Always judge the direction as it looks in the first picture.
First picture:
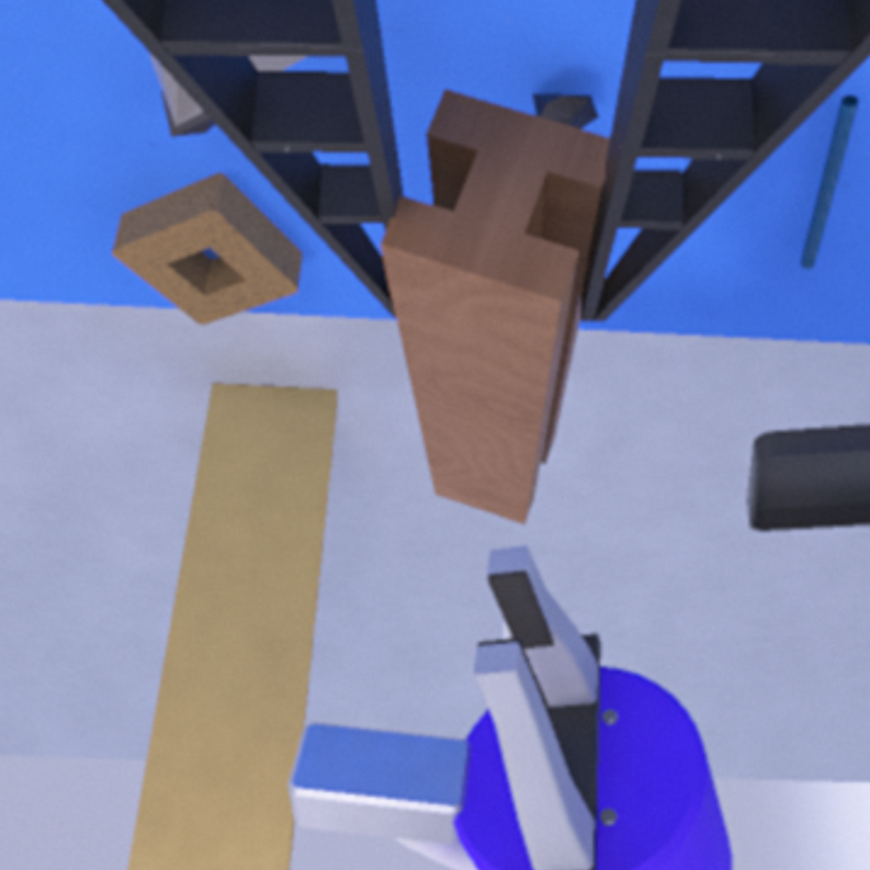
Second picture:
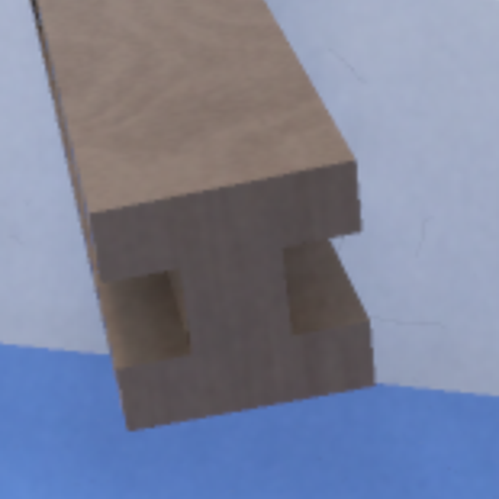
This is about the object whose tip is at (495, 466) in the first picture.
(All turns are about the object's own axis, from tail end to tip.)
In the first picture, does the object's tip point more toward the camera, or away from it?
away
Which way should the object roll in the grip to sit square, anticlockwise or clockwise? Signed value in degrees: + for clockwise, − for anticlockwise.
-18
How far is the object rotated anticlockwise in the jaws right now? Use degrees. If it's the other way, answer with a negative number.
-18
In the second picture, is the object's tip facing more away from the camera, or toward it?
toward
